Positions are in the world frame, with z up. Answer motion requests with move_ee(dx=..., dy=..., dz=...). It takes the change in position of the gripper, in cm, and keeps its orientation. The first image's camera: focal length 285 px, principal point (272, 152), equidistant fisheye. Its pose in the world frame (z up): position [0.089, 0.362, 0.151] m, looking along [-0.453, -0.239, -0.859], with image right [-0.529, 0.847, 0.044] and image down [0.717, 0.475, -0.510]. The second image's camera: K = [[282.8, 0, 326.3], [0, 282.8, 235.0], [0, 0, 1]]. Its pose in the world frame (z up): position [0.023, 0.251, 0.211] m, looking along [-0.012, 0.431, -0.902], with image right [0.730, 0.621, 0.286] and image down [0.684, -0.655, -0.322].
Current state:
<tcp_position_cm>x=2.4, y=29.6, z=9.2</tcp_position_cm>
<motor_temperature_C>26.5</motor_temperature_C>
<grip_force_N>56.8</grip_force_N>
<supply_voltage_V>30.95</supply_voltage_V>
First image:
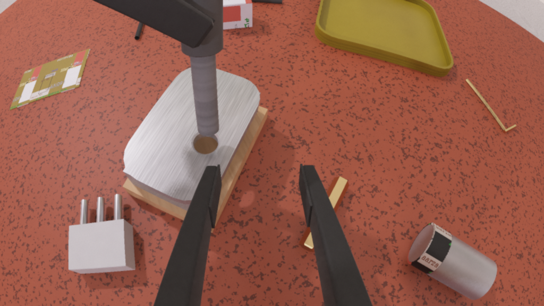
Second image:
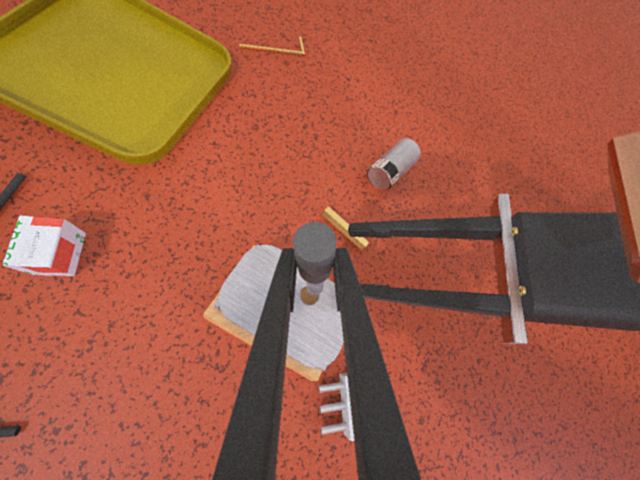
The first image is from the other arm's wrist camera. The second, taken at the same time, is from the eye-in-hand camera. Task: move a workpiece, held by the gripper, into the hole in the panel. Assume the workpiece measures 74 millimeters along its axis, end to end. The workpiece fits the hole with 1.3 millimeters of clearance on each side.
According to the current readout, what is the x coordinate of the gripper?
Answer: 2.4

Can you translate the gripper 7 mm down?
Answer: move_ee(dx=0.0, dy=0.0, dz=-0.7)
